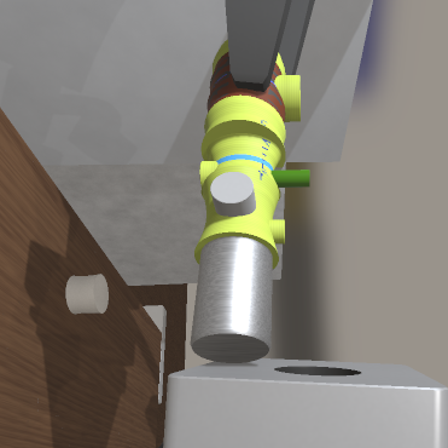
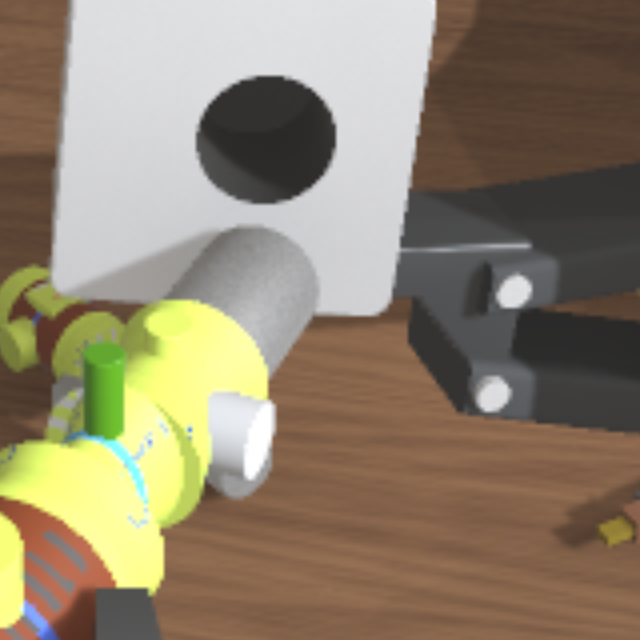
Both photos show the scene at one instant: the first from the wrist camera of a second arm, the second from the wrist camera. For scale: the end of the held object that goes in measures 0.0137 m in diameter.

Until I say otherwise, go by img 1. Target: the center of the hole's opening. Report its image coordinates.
(317, 370)
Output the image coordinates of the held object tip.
(231, 349)
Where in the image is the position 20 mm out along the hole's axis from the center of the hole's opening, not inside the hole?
(322, 254)
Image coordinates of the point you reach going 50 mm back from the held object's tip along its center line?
(244, 146)
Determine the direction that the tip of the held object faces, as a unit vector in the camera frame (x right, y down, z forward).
[0.03, 0.86, -0.51]
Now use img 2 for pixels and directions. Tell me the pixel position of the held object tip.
(261, 279)
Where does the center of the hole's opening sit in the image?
(266, 140)
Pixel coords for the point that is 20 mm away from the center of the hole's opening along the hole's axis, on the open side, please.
(283, 225)
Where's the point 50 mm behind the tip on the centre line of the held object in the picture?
(53, 548)
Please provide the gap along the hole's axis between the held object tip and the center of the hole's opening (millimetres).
3.0 mm
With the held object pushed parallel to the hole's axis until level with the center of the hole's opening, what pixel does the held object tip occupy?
(259, 266)
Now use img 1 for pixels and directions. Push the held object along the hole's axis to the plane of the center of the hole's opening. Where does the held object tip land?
(230, 367)
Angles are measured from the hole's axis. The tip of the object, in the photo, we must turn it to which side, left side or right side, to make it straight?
left
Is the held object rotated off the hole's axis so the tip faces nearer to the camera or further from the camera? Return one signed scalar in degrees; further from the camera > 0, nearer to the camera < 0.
-26
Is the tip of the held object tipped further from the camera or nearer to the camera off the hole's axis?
nearer
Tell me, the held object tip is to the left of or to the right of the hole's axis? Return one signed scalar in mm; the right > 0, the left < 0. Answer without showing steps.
-15.0
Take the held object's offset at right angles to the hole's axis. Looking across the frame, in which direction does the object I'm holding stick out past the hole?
To the left.
